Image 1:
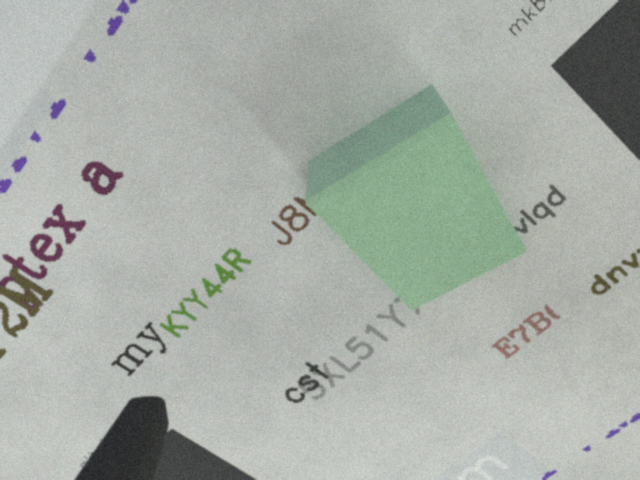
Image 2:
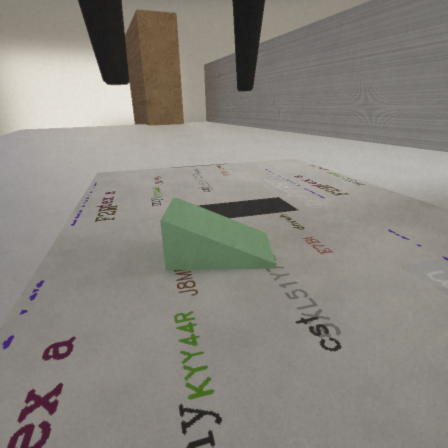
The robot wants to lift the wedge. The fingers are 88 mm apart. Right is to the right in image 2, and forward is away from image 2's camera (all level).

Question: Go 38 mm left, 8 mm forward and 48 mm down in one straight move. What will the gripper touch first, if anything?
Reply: Nothing
